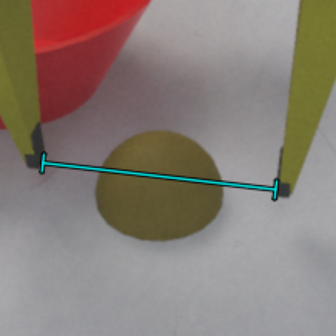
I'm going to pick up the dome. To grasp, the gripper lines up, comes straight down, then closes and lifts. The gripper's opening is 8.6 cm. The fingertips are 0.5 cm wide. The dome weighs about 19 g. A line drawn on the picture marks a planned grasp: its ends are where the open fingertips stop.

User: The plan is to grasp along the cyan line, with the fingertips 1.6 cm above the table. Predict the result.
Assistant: It slips out of the fingers as they lift.
